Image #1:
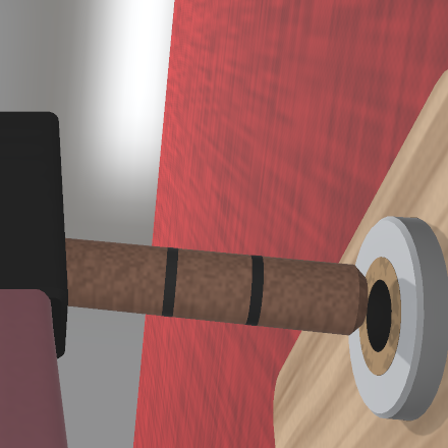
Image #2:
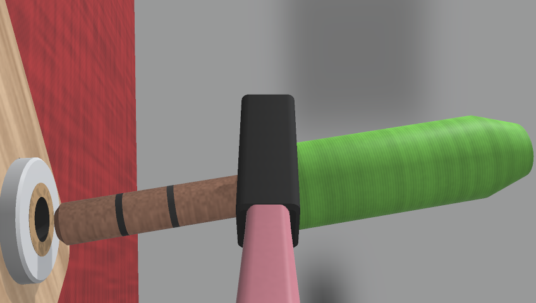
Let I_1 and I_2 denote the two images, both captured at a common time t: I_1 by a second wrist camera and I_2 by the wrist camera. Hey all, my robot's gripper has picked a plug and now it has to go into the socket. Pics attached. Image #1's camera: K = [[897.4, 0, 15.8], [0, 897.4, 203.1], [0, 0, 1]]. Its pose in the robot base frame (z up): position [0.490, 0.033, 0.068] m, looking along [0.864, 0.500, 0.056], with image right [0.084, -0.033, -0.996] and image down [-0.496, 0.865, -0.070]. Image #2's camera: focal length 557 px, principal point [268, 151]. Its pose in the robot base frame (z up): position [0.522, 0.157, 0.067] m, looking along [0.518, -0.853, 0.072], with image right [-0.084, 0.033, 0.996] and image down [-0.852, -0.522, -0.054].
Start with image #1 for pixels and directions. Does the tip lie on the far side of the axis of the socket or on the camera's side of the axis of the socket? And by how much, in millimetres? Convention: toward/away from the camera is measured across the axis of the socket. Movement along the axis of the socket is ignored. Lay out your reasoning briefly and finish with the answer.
Image #1: tip at [362, 300], socket at [379, 315]
Image #2: tip at [58, 225], socket at [42, 219]
Let g be the gap along the axis, d the offset away from image #1's camera, and s the offset downward in image #1
s ≈ -1.2 mm
In image #1 it looks 1.4 mm out along the axis: 0.94 g + 0.33 d = 1.4
In image #2 it looks 1.0 mm across the axis (down is positive): -0.99 d + 0.16 s = 1.0
Solving: g = 1.9 mm, d = -1.2 mm
=> 1.2 mm to the camera's side
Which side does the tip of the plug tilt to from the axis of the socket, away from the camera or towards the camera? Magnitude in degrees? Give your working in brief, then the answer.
If it were straight, the plug would be seen about 72° from end-on
It's seen about 78° from end-on
Its tail end leans 78 - 72 = 6° away from the camera, so its tip points towards the camera
=> 6° towards
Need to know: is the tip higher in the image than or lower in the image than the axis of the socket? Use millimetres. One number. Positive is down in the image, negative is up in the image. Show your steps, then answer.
Tip at [362, 300], socket at [379, 315]
Gap along the axis ≈ 1.9 mm
Pushed straight in, it lands at [384, 302]
Its miss has a component of 13.5 px up in the image
Scale that way ≈ 11.17 px/mm
Offset = 13.5 / 11.17 = 1.2 mm
=> -1.2
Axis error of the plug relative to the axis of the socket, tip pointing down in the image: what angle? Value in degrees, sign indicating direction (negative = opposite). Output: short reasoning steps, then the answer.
Tip at [362, 300]
20 mm back along its center line: [137, 278]
If it were straight, that would be at [137, 284]
The difference has a component of 5.4 px up in the image
At about 10.93 px/mm, that's 5.4 / 10.93 = 0.5 mm
Its tail end leans asin(0.5 / 20) = 1° that way, so its tip points down in the image
=> +1
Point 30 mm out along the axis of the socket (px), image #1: [48, 290]
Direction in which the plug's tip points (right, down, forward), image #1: [0.98, 0.09, -0.16]
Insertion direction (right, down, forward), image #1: [1.00, 0.07, -0.06]
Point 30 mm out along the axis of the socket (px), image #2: [248, 206]
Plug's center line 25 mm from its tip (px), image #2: [226, 197]
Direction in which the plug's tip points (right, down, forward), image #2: [-0.98, 0.15, -0.09]
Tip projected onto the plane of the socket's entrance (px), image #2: [45, 225]
